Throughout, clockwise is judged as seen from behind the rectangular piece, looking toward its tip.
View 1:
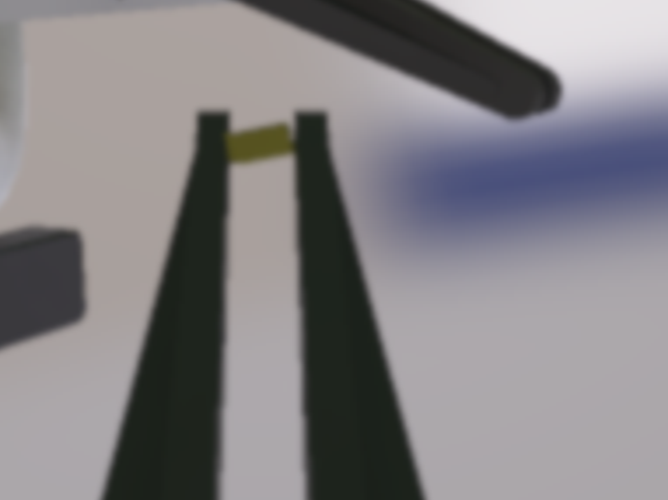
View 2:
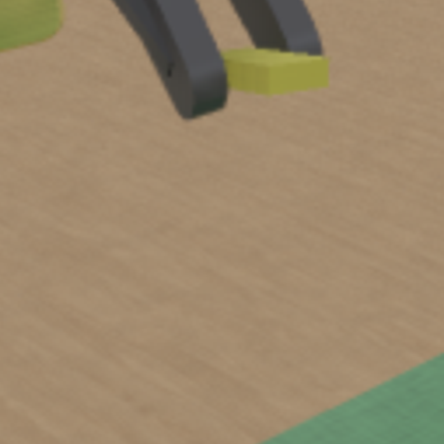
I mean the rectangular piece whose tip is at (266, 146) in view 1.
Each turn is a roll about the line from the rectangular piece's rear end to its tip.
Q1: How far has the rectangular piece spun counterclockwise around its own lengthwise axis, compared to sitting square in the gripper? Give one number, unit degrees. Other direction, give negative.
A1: 11
